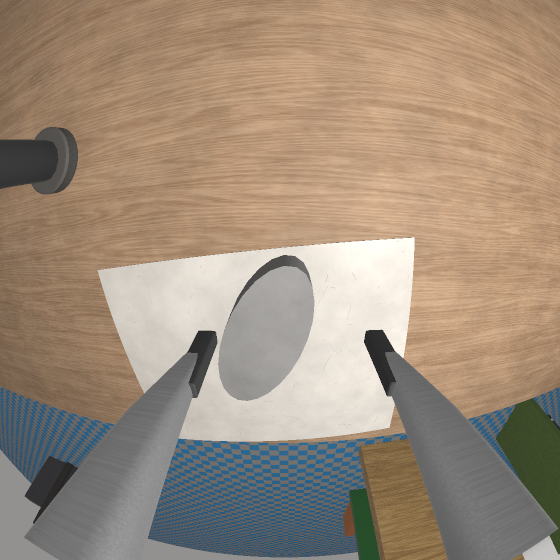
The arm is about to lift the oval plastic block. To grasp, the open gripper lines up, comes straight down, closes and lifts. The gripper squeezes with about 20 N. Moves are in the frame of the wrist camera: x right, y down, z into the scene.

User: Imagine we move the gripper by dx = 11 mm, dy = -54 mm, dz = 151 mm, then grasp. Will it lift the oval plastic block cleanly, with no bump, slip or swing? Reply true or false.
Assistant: false

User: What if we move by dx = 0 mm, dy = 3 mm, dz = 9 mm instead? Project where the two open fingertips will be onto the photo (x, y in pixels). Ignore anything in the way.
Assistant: (221, 339) and (359, 339)

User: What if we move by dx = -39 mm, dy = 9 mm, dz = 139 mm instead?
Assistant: (210, 316) and (283, 317)

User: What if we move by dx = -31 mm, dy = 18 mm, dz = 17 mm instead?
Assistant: (175, 359) and (301, 363)

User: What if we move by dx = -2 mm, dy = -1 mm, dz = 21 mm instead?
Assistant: (222, 327) and (351, 327)
